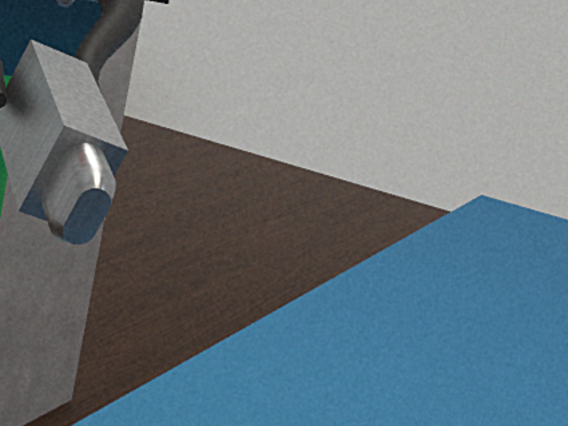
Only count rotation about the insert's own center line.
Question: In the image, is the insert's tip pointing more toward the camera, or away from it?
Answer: toward

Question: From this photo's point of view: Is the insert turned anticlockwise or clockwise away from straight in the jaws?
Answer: clockwise

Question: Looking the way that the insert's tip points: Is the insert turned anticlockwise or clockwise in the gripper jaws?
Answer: anticlockwise

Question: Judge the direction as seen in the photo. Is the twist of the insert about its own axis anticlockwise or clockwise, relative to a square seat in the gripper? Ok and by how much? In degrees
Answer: clockwise, 16°
